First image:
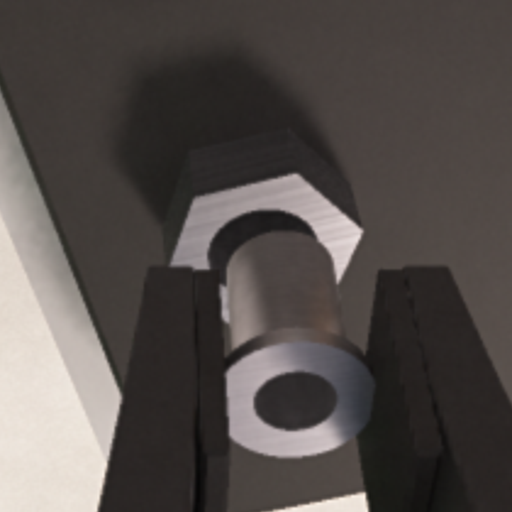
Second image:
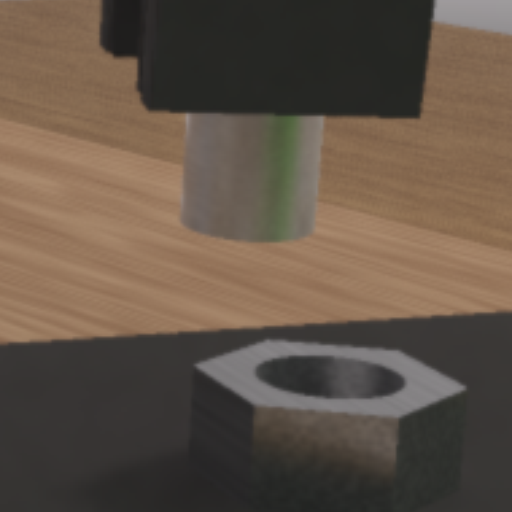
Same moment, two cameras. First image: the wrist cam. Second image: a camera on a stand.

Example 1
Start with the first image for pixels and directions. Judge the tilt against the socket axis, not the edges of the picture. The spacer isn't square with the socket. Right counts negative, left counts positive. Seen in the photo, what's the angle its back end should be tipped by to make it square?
-2°

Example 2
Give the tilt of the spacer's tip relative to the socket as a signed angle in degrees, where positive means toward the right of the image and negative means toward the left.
+2°

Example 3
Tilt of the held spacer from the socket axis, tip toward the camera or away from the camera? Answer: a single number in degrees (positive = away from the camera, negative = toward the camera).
1

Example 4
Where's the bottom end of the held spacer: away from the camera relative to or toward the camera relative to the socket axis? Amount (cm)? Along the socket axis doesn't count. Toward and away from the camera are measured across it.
Toward, 0.83 cm

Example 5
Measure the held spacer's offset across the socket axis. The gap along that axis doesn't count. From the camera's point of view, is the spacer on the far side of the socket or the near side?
The near side
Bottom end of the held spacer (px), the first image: (280, 273)
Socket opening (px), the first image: (263, 253)
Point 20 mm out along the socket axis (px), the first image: (283, 370)
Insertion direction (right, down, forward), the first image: [-0.04, -0.66, 0.75]
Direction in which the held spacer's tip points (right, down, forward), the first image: [0.00, -0.66, 0.75]
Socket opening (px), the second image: (329, 376)
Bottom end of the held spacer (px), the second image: (246, 224)
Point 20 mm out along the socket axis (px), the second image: (346, 155)
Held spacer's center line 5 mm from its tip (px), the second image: (251, 168)
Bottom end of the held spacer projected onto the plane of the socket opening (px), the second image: (237, 376)
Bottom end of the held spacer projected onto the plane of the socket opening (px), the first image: (266, 197)
